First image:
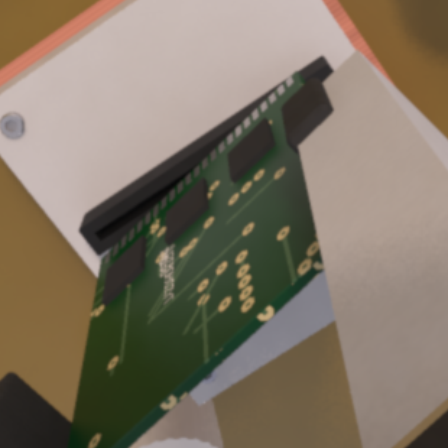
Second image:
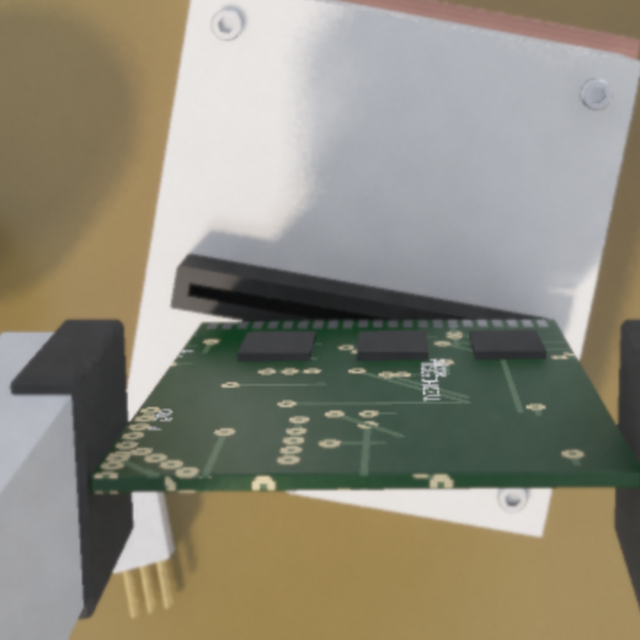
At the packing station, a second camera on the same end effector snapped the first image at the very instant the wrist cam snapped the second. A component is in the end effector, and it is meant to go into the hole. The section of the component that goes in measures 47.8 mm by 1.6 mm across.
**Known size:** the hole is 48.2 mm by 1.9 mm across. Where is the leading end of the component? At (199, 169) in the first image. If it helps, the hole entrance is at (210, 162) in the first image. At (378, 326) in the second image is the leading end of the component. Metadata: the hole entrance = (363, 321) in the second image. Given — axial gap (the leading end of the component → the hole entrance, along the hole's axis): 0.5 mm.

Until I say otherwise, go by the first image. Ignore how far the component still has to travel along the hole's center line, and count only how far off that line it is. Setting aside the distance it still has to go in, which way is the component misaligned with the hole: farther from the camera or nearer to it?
Farther
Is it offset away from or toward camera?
Away
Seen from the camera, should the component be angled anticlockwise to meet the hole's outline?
No
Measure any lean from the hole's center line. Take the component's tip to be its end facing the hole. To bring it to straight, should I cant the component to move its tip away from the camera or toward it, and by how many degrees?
Tip away from the camera, 3°
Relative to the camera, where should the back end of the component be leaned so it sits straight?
Toward the camera
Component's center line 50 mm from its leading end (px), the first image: (207, 336)
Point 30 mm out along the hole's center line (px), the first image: (208, 234)
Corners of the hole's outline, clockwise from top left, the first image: (94, 232), (323, 80), (329, 89), (101, 240)
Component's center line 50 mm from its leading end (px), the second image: (369, 457)
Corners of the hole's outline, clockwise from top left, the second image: (190, 282), (536, 345), (534, 358), (188, 296)
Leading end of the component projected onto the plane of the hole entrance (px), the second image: (379, 324)
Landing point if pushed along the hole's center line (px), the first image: (199, 168)
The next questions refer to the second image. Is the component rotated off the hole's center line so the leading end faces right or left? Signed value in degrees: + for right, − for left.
0
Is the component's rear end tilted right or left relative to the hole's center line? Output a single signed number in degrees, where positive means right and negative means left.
0
